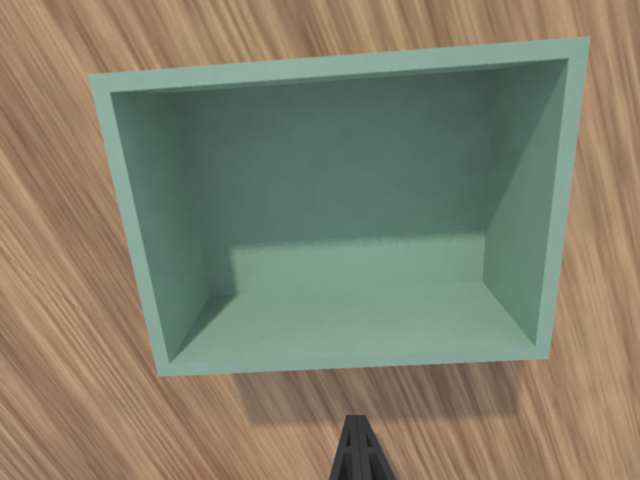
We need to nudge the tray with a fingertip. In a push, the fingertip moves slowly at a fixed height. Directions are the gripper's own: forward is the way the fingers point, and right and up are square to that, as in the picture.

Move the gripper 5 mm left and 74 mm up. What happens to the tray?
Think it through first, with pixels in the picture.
The push goes from (355, 426) to (346, 236).
In the picture, it goes mostly up.
The center of mass is at (339, 203). Projected to the push's height, it's at (340, 207).
The push's line passes through the center of mass.
Pushing up, through the center of mass, slides it with almost no turn.
Answer: It slides along with almost no turn.

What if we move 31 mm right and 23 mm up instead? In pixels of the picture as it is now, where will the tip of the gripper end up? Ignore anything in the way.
(447, 374)

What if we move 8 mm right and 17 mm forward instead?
(373, 395)

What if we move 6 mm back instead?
(356, 438)
